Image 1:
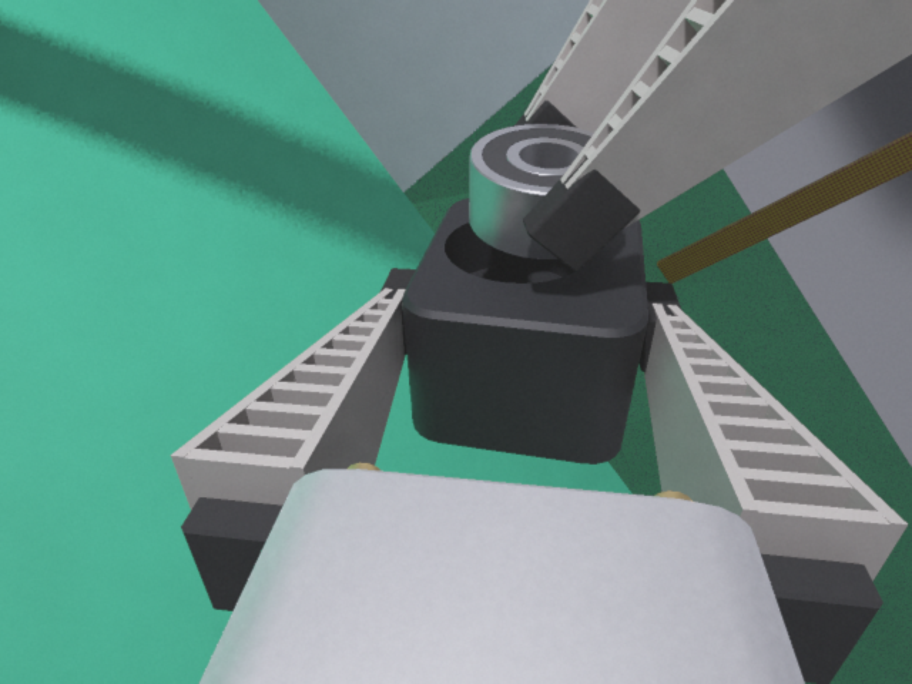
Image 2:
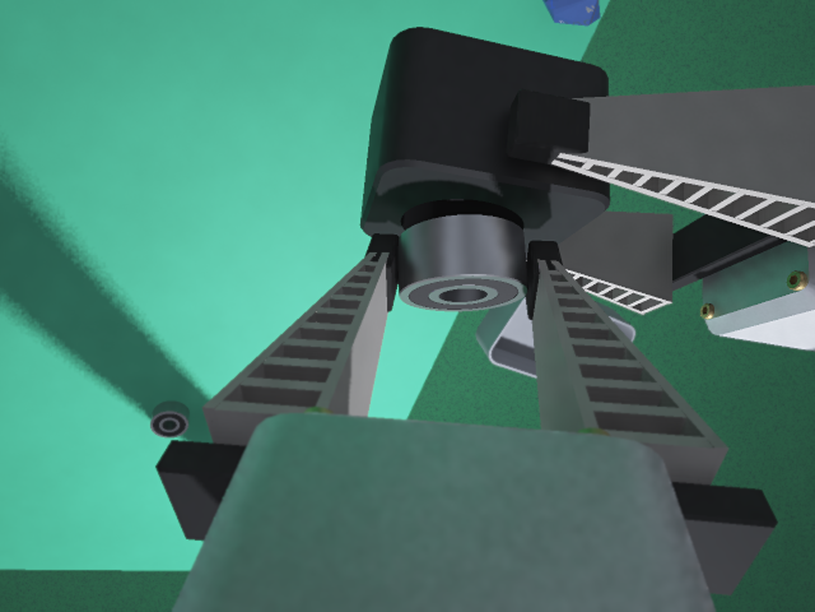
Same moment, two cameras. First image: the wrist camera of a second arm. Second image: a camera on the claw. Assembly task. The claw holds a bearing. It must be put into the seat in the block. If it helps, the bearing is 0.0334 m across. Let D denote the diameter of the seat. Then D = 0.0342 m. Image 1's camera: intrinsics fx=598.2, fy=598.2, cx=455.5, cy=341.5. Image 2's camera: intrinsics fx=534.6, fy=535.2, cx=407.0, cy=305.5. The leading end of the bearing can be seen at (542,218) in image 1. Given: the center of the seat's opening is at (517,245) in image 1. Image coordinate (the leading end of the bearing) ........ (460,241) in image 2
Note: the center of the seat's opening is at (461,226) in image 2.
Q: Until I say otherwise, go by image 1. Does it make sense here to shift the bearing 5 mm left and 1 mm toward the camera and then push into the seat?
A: Not yet. Tilt the bearing's back end 5° away from the camera, pivoting on its leading end. Then make that move, and guide it straight in.
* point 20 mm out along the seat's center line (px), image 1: (521,161)
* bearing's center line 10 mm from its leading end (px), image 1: (546,177)
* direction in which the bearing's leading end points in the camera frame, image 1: [0.00, 0.74, 0.67]
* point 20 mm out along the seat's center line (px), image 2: (457,295)
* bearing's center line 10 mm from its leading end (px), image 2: (462,277)
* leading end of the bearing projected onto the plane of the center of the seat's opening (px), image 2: (461,218)
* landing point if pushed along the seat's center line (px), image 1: (540,244)
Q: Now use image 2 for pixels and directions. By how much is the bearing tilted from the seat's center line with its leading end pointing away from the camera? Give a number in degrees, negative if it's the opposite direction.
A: 1
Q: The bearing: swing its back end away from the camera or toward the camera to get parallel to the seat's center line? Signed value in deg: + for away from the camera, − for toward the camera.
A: 1
